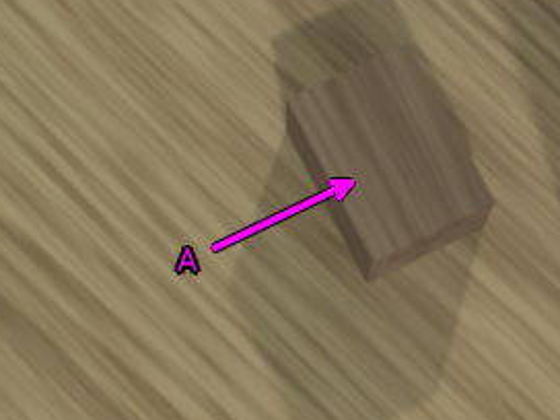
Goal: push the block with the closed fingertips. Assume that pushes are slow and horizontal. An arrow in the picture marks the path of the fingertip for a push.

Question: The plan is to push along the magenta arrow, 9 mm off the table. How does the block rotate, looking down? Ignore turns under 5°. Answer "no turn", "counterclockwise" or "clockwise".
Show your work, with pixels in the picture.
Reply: The push goes from (214, 248) to (350, 183).
In the picture, it goes mostly right.
The center of mass is at (386, 164).
The push's line passes through the center of mass.
Pushing right, through the center of mass, slides it with almost no turn.
Answer: no turn
